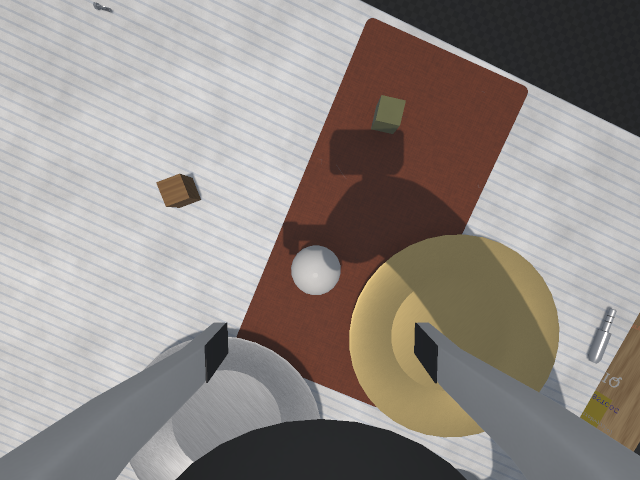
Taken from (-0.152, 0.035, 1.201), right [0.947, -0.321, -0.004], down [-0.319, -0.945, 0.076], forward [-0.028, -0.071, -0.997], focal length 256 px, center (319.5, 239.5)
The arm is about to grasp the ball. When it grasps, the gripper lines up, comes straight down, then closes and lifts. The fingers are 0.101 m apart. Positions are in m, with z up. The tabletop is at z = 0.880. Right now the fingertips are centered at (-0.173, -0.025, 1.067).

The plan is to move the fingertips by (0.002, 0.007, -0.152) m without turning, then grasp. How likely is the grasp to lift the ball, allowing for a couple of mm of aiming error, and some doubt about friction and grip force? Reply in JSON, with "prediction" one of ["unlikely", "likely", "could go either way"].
{"prediction": "likely"}

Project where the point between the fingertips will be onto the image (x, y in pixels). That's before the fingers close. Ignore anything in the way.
(321, 270)

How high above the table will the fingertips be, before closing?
0.035 m

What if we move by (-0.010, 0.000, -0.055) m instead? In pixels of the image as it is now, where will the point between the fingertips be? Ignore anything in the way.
(308, 308)

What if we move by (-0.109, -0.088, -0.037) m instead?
(216, 473)

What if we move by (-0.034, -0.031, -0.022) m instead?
(286, 383)

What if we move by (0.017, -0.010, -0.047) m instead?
(347, 312)
